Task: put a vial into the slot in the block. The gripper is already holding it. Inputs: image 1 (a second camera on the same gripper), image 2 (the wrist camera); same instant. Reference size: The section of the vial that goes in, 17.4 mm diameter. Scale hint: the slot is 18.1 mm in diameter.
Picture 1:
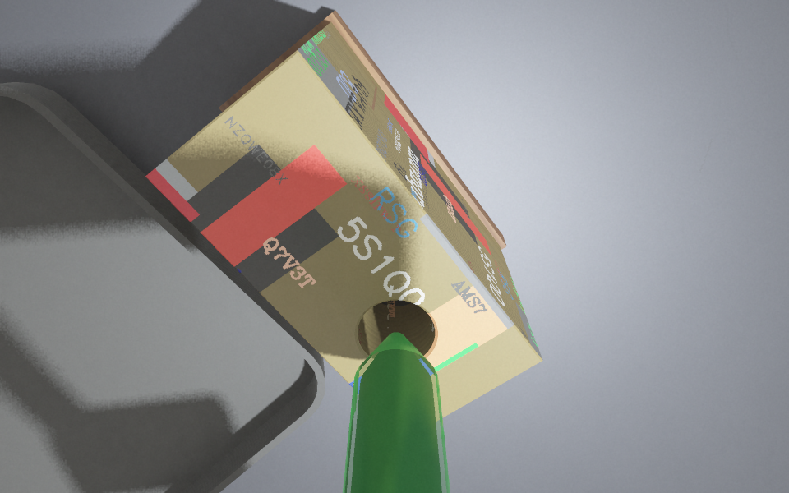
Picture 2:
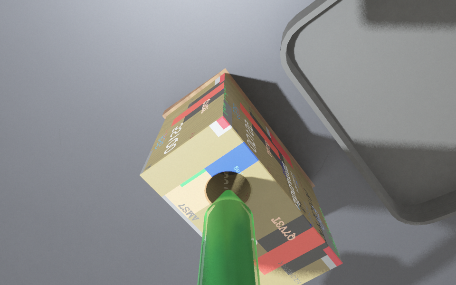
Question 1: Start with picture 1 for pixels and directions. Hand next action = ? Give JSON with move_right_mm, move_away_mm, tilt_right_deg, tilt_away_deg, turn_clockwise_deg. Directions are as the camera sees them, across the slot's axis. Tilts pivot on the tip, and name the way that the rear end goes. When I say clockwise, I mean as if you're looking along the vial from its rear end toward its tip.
{"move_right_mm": 0.1, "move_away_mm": 0.0, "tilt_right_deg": 0, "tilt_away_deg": 0, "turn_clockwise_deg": 0}
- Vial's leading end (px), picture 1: [396, 340]
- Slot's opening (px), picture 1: [396, 335]
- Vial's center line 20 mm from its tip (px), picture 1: [396, 398]
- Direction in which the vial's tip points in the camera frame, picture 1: [0.00, -0.42, 0.91]
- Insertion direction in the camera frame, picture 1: [0.00, -0.42, 0.91]
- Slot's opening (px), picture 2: [228, 191]
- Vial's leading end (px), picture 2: [228, 194]
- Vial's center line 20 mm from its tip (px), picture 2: [228, 228]
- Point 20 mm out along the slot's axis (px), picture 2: [228, 224]
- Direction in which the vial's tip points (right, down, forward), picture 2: [0.00, -0.42, 0.91]
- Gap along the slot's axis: 2.0 mm
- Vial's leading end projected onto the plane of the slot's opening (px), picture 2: [228, 191]
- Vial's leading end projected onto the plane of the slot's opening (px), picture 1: [396, 335]
